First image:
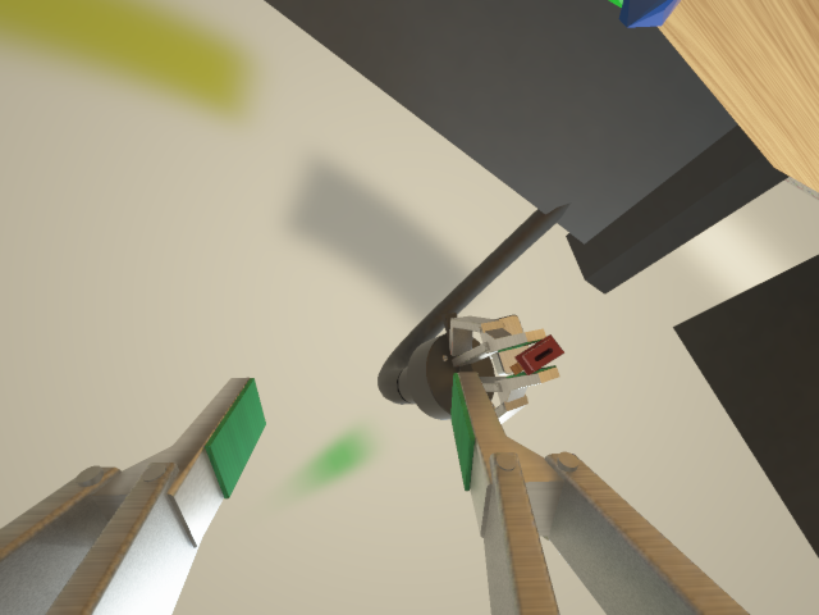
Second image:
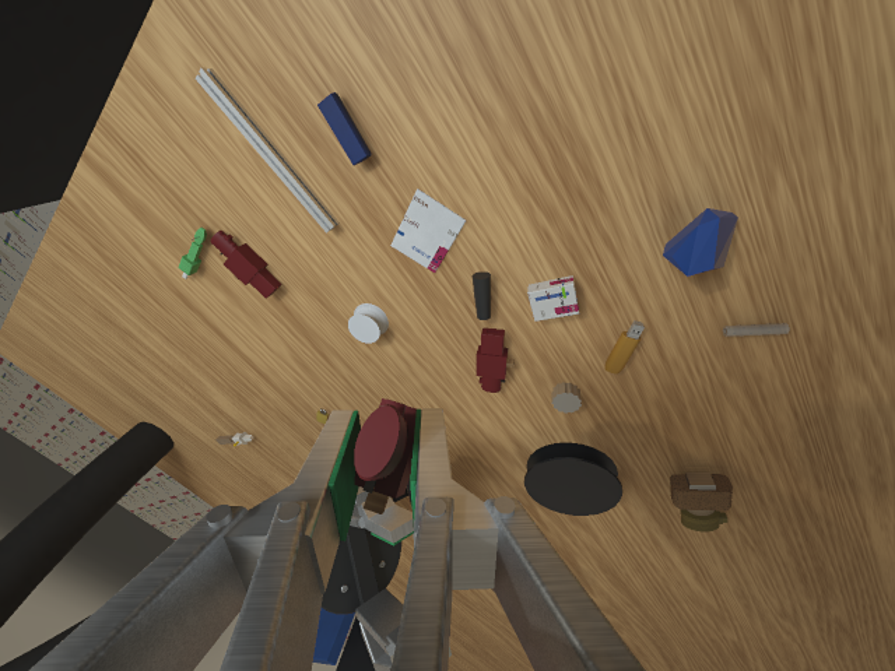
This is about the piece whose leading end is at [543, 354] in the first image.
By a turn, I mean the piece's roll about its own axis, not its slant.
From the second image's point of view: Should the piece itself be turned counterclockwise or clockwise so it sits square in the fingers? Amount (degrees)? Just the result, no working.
18° counterclockwise
